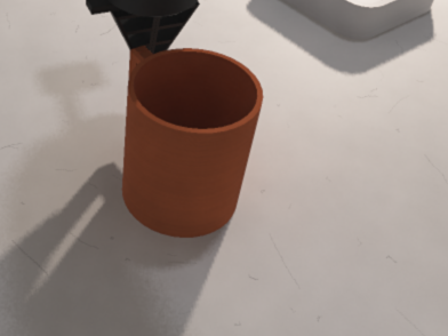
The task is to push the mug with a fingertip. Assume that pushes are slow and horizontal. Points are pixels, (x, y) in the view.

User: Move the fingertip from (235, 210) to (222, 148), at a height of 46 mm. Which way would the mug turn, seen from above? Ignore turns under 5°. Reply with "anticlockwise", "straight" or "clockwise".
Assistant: anticlockwise
